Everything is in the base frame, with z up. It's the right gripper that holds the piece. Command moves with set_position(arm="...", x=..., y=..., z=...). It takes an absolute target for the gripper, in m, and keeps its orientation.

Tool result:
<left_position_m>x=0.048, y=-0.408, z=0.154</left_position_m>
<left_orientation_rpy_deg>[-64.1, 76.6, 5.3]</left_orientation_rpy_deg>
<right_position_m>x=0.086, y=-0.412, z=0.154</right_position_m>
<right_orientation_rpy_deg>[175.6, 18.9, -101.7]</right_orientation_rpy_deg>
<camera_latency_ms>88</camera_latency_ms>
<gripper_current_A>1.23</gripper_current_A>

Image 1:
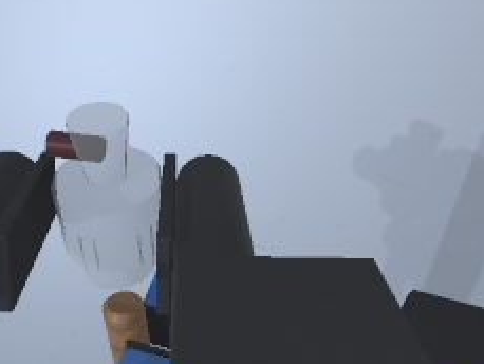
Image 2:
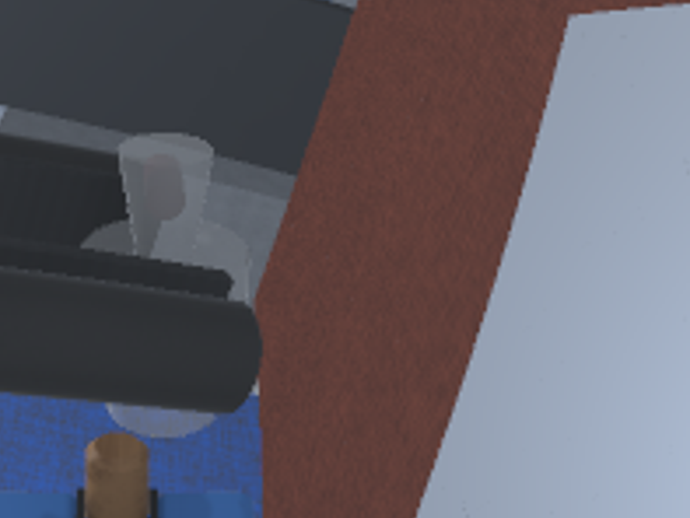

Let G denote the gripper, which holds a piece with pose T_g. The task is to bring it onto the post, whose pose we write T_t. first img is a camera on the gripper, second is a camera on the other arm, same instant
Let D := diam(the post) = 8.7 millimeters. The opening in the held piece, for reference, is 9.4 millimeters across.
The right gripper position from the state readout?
x=0.086, y=-0.412, z=0.154
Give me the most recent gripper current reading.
1.23 A
